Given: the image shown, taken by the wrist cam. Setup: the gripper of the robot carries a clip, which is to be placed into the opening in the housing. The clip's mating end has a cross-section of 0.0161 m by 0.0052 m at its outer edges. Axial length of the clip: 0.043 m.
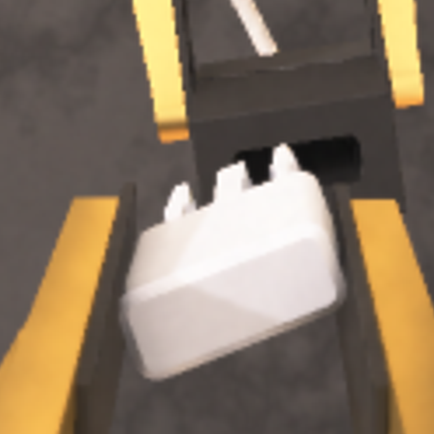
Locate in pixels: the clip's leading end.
(238, 186)
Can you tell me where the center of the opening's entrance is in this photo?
(298, 166)
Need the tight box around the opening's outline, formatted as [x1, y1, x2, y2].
[231, 133, 365, 200]
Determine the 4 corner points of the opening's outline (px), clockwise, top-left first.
(231, 152), (358, 133), (365, 181), (238, 200)
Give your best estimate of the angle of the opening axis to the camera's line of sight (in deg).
17°
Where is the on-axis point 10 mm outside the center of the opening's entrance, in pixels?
(301, 190)
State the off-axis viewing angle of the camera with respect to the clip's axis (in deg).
14°
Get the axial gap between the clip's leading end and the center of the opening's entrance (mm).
20.3 mm
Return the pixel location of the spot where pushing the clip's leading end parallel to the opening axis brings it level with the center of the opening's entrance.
(239, 139)
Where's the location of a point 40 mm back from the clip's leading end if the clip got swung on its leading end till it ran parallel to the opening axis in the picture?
(235, 324)
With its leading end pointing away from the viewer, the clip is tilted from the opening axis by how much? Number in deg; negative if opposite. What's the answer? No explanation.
4
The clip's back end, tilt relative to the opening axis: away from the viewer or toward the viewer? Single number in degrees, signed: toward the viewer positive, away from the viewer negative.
4
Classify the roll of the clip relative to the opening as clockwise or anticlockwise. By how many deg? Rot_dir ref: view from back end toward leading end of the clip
anticlockwise, 13°
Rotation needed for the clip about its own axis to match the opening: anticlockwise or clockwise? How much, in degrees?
clockwise, 13°
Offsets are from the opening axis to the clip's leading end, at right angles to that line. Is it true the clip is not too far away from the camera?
Yes
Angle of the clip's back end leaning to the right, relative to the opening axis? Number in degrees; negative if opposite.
0
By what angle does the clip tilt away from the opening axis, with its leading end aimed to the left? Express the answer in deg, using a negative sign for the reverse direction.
0
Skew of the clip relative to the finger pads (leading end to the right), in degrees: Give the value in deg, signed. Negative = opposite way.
1
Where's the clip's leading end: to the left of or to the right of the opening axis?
left
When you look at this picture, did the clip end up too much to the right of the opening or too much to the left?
left
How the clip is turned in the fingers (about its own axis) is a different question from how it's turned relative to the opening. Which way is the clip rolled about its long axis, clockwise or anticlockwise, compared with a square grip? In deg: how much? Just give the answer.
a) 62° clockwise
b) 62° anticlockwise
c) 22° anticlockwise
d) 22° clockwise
c
